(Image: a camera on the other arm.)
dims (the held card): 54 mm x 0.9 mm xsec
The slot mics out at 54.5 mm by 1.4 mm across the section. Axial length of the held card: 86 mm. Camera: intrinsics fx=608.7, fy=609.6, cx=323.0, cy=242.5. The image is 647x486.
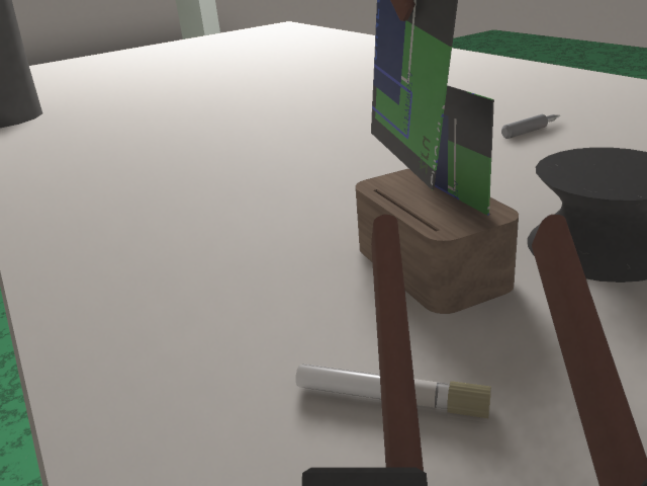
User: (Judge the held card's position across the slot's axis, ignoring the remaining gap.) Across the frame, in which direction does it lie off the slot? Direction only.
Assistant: left
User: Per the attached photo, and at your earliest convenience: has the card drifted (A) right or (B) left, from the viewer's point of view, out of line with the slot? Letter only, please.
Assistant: B
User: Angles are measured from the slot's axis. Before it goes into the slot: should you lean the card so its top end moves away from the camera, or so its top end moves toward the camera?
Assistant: away
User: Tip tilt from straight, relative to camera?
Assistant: 10.7° away from the camera.
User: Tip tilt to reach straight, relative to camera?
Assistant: 10.7° toward the camera.
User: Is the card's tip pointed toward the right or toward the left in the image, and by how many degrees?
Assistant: Toward the left, 5.6°
